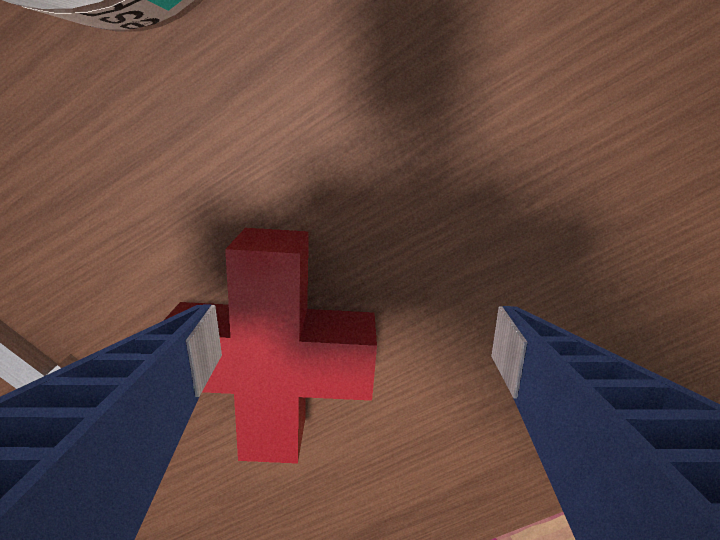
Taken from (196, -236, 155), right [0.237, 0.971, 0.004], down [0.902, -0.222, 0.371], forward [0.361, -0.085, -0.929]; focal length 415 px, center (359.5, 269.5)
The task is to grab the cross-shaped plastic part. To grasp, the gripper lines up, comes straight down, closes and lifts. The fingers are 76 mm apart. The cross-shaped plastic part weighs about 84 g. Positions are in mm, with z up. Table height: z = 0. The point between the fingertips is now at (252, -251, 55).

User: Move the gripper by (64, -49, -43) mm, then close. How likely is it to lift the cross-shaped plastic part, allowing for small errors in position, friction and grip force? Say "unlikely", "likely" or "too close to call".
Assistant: likely
